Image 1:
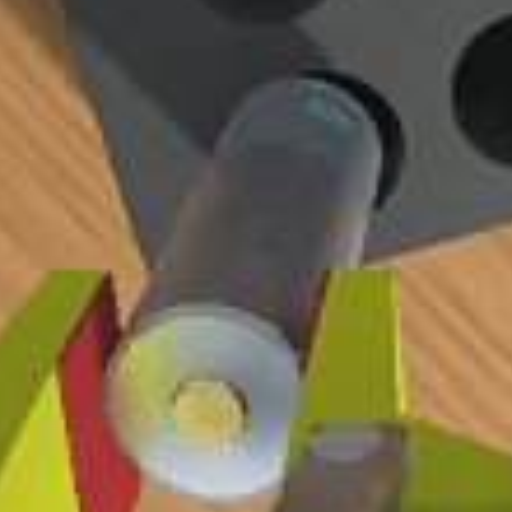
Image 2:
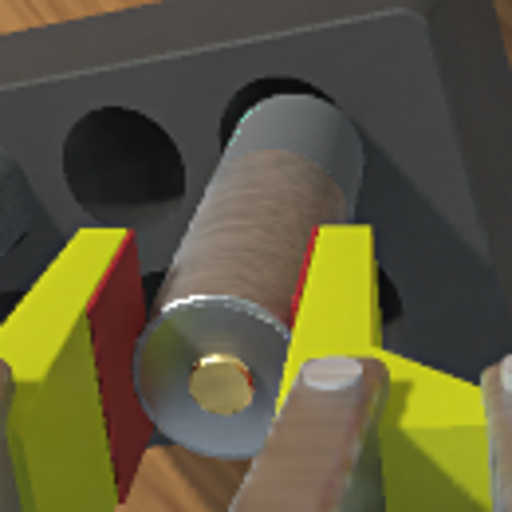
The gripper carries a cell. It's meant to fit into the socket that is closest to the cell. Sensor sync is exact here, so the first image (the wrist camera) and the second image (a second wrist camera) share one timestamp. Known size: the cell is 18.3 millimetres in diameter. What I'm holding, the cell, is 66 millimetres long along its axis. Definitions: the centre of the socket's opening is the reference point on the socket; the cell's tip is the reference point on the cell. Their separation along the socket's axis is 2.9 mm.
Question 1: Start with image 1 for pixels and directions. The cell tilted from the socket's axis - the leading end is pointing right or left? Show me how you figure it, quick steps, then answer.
Leading end at (302, 153)
50 mm back along its center line: (237, 333)
If it were straight, that would be at (327, 321)
The difference has a component of 90.9 px left
At about 11.21 px/mm, that's 90.9 / 11.21 = 8.1 mm
Its tail end leans asin(8.1 / 50) = 9° that way, so its leading end points right
=> Right

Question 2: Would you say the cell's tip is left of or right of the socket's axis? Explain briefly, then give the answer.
Leading end at (302, 153), socket at (322, 151)
Gap along the axis ≈ 2.9 mm
Pushed straight in, it lands at (301, 145)
Its miss has a component of 20.1 px left
Scale that way ≈ 8.56 px/mm
Offset = 20.1 / 8.56 = 2.3 mm
=> Left

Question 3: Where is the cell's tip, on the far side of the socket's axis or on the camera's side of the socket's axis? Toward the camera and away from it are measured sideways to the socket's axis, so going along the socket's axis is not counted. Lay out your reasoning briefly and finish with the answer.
Image 1: leading end at (302, 153), socket at (322, 151)
Image 2: leading end at (297, 156), socket at (285, 143)
Let g be the gap along the axis, d the offset away from image 1's camera, and s the offset to the right in image 1
s ≈ -2.4 mm
In image 1 it looks -0.2 mm out along the axis: 0.3 g + 0.95 d + 0.02 s = -0.2
In image 2 it looks 0.4 mm out along the axis: 0.44 g - 0.63 d + 0.64 s = 0.4
Solving: g = 2.9 mm, d = -1.1 mm
=> Camera's side
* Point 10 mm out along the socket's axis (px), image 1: (327, 178)
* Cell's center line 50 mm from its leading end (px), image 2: (243, 315)
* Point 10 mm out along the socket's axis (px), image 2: (264, 168)
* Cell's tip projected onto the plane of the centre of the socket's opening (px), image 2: (302, 149)

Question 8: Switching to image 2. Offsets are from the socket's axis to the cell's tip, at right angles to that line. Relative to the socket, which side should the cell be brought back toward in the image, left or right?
Left
